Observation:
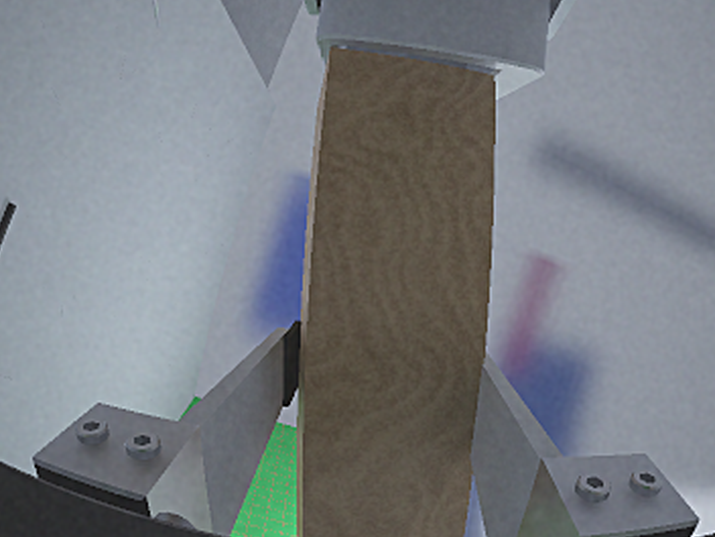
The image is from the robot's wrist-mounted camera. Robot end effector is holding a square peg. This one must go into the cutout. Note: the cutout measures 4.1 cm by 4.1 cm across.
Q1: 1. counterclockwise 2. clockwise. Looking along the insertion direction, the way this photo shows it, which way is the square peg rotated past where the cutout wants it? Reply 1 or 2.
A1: 2
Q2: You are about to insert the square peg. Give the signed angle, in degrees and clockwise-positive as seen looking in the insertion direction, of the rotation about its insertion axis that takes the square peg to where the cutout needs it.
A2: -8°
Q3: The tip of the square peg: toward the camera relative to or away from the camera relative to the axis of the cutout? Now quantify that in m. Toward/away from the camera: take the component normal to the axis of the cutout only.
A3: Hard to tell from this view: probably between 0.0130 m toward and 0.0020 m toward. A closer look or another angle would help.
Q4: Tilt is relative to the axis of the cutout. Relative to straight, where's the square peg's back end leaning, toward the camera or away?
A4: It's leaning toward the camera.
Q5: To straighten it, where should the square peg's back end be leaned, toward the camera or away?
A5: It should be leaned away from the camera.
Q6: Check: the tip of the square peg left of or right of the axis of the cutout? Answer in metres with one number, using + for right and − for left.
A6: -0.0033
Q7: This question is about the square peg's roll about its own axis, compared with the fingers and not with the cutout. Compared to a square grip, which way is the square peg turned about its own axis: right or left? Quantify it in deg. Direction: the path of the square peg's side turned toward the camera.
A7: 12 degrees right
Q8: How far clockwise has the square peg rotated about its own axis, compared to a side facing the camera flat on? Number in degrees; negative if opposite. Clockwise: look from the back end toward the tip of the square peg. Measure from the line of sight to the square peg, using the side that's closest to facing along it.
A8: 12
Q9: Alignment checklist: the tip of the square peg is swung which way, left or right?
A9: left
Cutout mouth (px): (409, 73)
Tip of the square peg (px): (396, 91)
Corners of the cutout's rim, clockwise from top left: (335, 46), (498, 70), (463, 96), (342, 79)
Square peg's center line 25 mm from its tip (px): (390, 177)
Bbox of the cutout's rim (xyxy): [335, 46, 498, 96]
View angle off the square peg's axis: 66 degrees
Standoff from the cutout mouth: 0.0068 m
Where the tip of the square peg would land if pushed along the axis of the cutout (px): (398, 68)
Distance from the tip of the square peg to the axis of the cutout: 0.0063 m
